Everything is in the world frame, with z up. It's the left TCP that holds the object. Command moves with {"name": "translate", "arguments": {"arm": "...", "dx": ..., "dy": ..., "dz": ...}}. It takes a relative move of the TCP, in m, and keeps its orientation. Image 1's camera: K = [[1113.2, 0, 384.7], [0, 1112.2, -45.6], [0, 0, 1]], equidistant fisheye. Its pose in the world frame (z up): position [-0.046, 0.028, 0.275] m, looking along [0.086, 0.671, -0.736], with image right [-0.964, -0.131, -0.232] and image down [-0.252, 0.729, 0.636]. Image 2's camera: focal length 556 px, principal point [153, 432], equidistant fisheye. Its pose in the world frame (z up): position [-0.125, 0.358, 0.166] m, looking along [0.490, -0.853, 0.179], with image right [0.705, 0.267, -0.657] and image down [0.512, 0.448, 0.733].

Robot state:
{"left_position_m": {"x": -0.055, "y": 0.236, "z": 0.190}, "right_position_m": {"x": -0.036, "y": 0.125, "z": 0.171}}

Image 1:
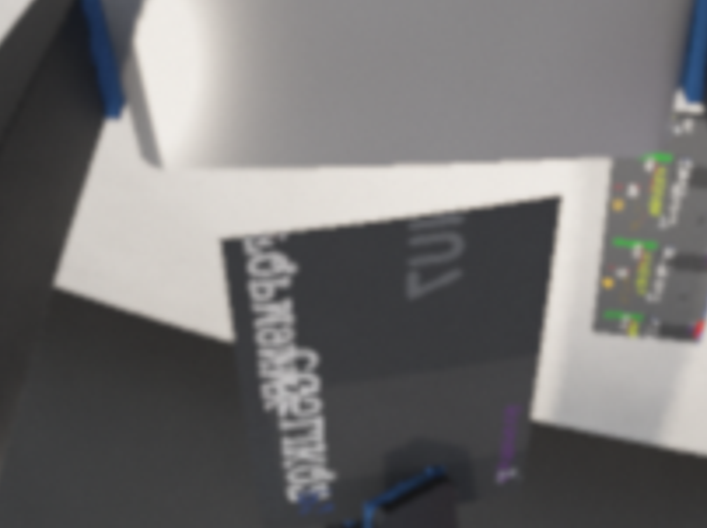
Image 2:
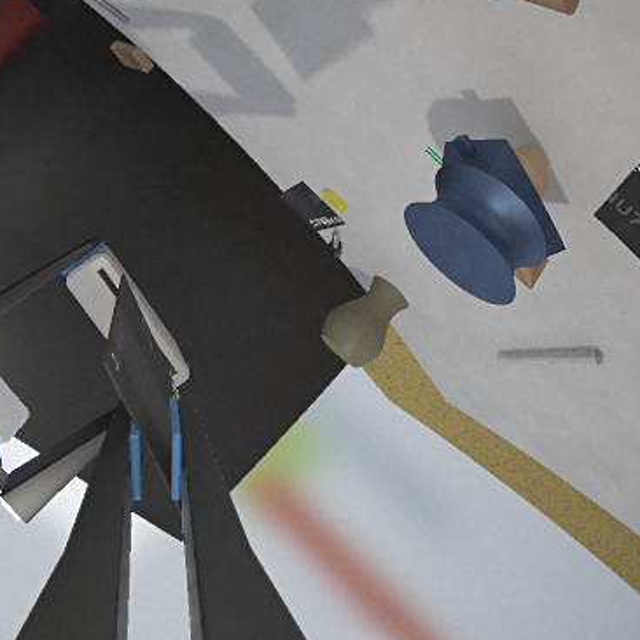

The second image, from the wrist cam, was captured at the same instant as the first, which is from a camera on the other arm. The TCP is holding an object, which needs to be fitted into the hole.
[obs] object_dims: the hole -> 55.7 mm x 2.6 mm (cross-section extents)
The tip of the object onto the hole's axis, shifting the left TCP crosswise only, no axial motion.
{"name": "translate", "arguments": {"arm": "left", "dx": -0.002, "dy": -0.001, "dz": 0.003}}
